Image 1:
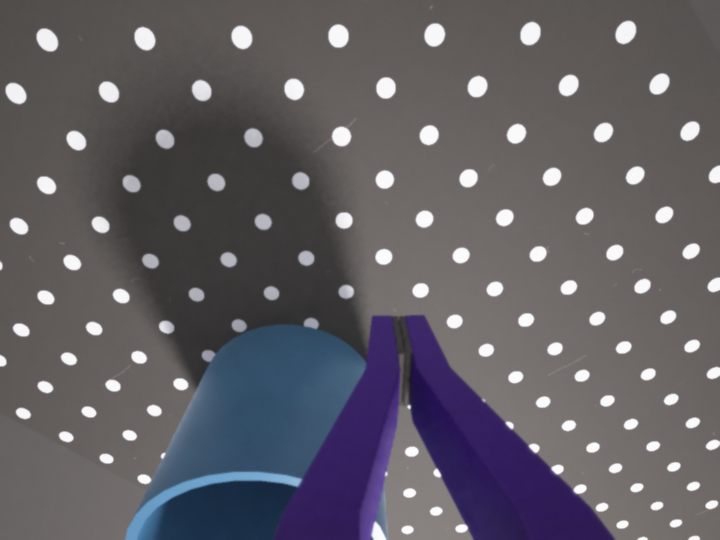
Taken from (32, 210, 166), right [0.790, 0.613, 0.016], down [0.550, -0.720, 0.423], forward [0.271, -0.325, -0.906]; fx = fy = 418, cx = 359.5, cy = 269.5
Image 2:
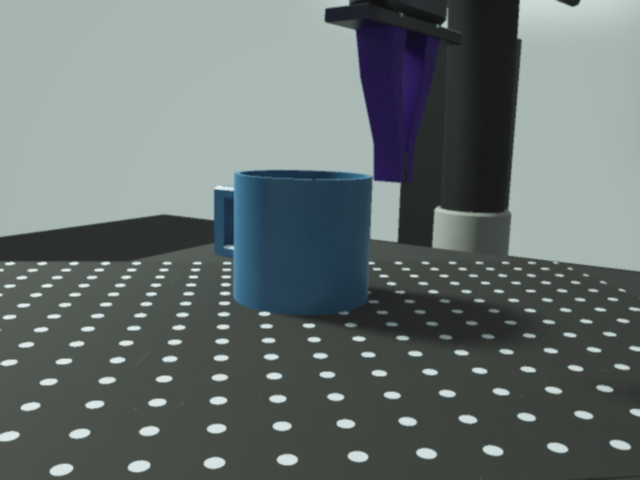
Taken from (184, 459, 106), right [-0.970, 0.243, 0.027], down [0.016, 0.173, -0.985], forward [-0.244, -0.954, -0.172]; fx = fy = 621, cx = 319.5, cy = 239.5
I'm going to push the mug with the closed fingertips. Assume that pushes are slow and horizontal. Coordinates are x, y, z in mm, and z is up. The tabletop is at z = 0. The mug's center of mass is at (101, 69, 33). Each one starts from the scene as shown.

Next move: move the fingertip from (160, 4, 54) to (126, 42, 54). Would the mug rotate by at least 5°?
No

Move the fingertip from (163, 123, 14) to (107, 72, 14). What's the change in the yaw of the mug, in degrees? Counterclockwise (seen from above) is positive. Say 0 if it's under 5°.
0
